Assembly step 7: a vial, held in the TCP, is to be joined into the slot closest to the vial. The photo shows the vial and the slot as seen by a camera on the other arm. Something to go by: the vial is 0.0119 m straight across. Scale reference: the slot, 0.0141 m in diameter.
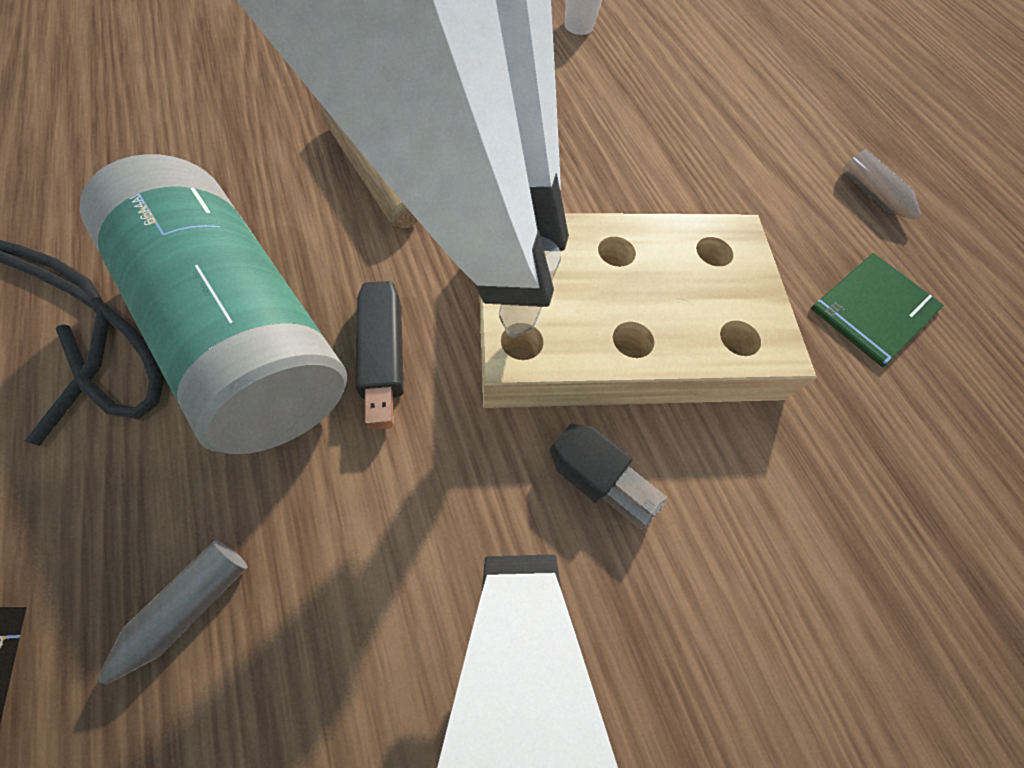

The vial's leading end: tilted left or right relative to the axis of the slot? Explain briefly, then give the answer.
Leading end at (512, 333)
10 mm back along its center line: (517, 316)
If it were straight, that would be at (514, 316)
The difference has a component of 3.2 px right
At about 3.31 px/mm, that's 3.2 / 3.31 = 1.0 mm
Its back end leans asin(1.0 / 10) = 6° that way, so its leading end points left
=> Left
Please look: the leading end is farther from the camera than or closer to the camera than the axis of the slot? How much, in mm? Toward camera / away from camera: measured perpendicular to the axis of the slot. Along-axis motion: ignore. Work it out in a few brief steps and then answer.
Leading end at (512, 333), slot at (522, 341)
Gap along the axis ≈ 3.1 mm
Pushed straight in, it lands at (511, 338)
Its miss has a component of 1.0 px farther from the camera
Scale that way ≈ 2.64 px/mm
Offset = 1.0 / 2.64 = 0.4 mm
=> 0.4 mm farther
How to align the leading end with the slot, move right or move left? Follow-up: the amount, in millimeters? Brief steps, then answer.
Leading end at (512, 333), slot at (522, 341)
Gap along the axis ≈ 3.1 mm
Pushed straight in, it lands at (511, 338)
Its miss has a component of 10.9 px left
Scale that way ≈ 3.06 px/mm
Offset = 10.9 / 3.06 = 3.6 mm
=> 3.6 mm right
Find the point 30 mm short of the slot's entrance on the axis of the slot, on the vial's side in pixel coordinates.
(531, 284)
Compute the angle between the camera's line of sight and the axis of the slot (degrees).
31
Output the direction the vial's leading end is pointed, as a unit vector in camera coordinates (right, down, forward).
[-0.17, 0.42, 0.89]
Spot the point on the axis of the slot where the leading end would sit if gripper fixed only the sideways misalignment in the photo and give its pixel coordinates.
(523, 336)
